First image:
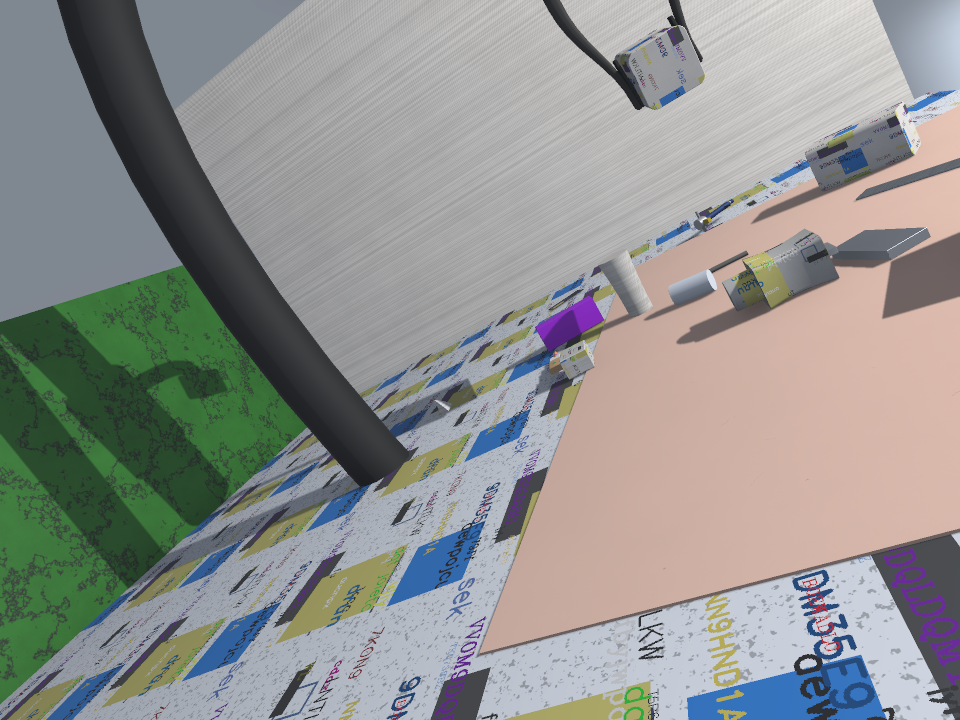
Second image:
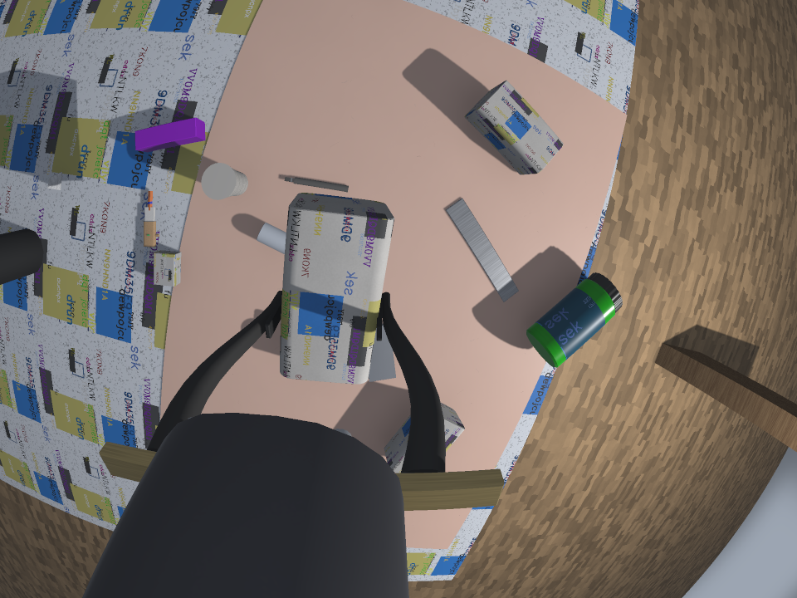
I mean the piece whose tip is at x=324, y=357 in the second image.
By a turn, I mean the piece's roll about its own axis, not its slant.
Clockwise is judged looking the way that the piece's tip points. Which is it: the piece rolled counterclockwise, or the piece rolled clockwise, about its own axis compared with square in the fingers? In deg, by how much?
counterclockwise, 6 degrees
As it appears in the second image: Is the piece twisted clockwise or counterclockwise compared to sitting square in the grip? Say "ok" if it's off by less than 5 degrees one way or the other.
counterclockwise
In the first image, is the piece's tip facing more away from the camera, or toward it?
toward
